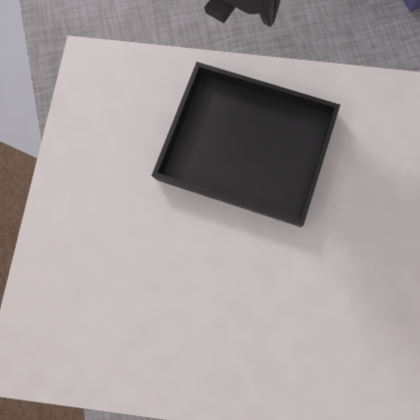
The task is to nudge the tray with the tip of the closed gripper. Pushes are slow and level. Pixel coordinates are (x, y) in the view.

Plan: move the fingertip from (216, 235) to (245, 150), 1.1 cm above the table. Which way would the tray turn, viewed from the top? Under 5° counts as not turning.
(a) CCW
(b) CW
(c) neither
c
